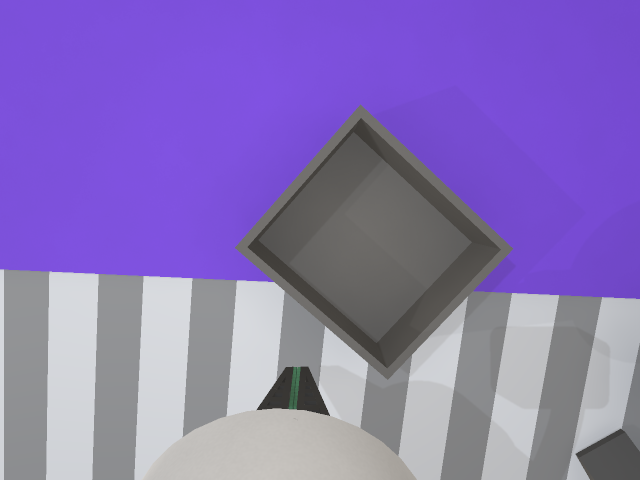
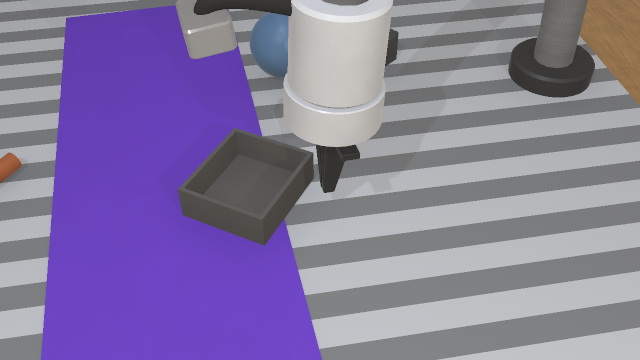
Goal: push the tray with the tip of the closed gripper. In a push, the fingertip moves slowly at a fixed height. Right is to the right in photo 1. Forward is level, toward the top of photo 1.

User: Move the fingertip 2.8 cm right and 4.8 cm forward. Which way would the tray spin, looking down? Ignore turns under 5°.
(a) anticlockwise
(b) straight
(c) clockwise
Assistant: b
